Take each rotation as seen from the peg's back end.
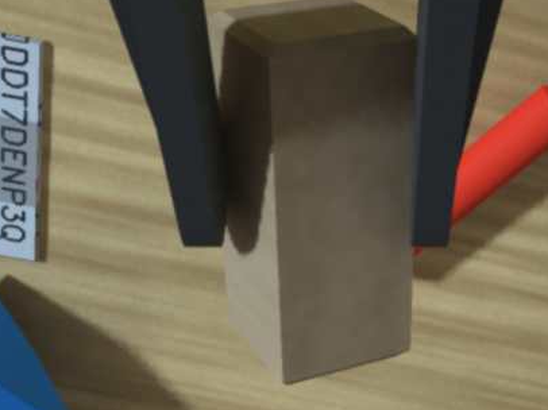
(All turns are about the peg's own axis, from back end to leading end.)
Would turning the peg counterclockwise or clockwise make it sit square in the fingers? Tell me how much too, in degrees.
clockwise, 27°
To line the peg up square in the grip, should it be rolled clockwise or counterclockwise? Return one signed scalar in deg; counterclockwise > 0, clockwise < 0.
-27
